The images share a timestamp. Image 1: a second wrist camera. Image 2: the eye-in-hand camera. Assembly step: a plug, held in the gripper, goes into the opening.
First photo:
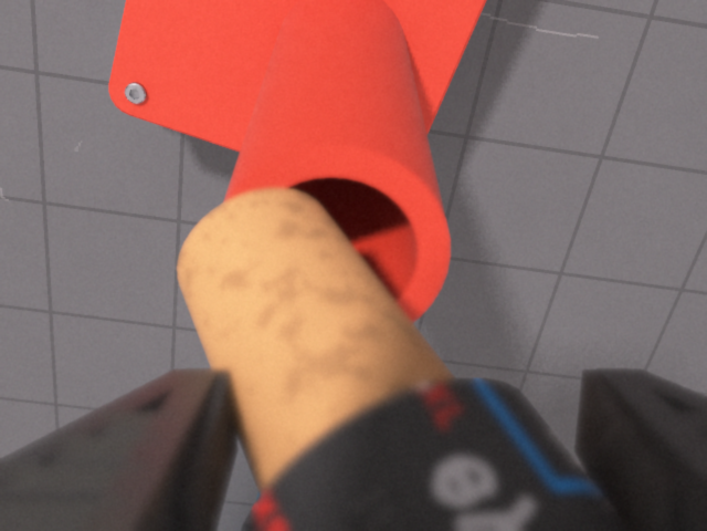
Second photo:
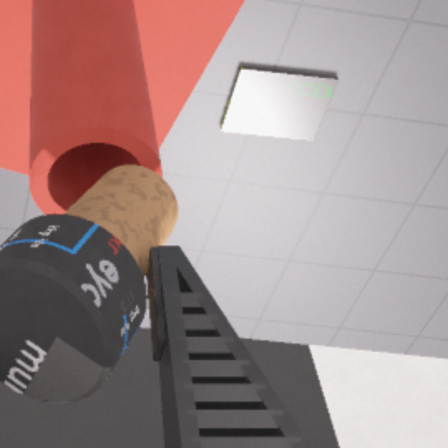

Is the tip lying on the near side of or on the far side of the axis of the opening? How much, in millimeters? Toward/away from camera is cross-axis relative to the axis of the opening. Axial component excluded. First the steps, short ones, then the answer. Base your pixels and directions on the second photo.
The second photo: tip at [136, 205], opening at [95, 181]
The first photo: tip at [257, 255], opening at [332, 255]
Let g be the gap along the axis, d the offset away from the second photo's camera, and s the offset to the right in the second photo
s ≈ 7.0 mm
In the second photo it looks 4.9 mm out along the axis: 0.64 g + 0.77 d - 0.03 s = 4.9
In the first photo it looks 0.4 mm out along the axis: 0.51 g - 0.85 d + 0.16 s = 0.4
Solving: g = 4.0 mm, d = 3.3 mm
Final answer: 3.3 mm to the far side
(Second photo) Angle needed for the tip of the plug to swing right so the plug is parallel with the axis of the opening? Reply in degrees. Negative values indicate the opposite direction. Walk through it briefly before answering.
Tip at [136, 205]
30 mm back along its center line: [69, 287]
If it were straight, that would be at [152, 330]
The difference has a component of 77.0 px left
At about 6.4 px/mm, that's 77.0 / 6.4 = 12.0 mm
Its back end leans asin(12.0 / 30) = 24° that way, so its tip points right
Final answer: -24
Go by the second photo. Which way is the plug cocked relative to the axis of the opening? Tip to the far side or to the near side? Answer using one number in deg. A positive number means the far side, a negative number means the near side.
16
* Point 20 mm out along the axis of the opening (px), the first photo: [327, 377]
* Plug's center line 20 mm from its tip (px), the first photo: [342, 405]
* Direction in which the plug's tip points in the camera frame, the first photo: [-0.43, -0.63, 0.65]
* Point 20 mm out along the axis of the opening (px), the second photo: [101, 257]
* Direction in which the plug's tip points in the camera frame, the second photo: [0.43, -0.44, 0.79]
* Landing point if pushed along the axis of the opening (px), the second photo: [134, 191]
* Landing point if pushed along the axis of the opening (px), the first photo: [261, 236]
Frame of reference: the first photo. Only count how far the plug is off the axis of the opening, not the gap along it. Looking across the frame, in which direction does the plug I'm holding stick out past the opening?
To the left.
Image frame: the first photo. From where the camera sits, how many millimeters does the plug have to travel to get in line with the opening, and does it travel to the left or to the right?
7.6 mm, to the right
